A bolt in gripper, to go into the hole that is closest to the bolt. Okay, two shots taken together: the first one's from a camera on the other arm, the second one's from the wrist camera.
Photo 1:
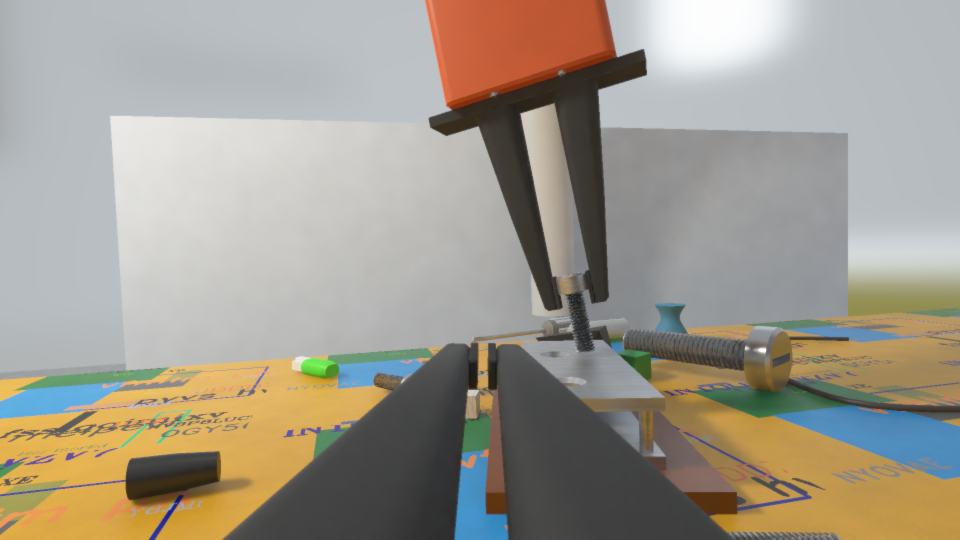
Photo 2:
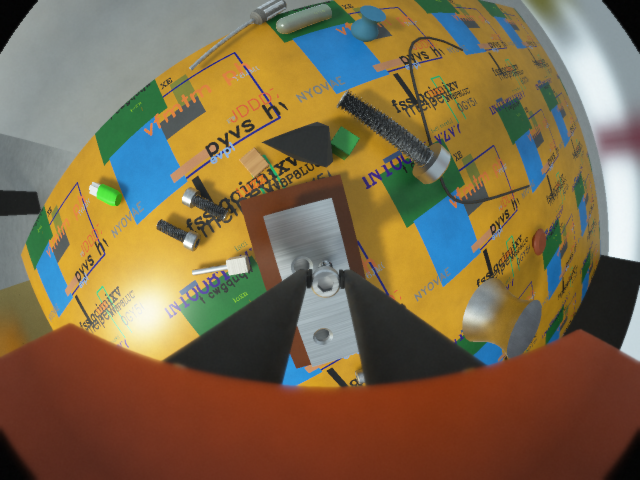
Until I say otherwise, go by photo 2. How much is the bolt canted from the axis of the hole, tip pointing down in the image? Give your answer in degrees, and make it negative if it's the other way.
0

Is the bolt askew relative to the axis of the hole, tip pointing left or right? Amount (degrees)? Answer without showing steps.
right, 10 degrees

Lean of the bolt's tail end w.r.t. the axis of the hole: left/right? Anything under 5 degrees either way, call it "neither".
left

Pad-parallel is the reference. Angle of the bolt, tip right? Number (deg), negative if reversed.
0

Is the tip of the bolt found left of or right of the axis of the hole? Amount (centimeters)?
right, 1.60 cm

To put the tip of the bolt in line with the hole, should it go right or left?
left
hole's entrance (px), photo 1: [554, 354]
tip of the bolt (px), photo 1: [586, 351]
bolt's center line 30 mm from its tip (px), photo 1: [574, 293]
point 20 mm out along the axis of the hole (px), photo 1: [553, 315]
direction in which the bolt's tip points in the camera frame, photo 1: [0.20, 0.98, -0.01]
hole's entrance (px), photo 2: [302, 267]
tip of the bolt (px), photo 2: [325, 267]
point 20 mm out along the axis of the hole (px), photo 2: [304, 274]
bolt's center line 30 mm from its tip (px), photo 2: [325, 279]
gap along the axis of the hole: 0.21 cm
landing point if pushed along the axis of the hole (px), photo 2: [325, 266]
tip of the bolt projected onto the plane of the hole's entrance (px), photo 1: [586, 355]
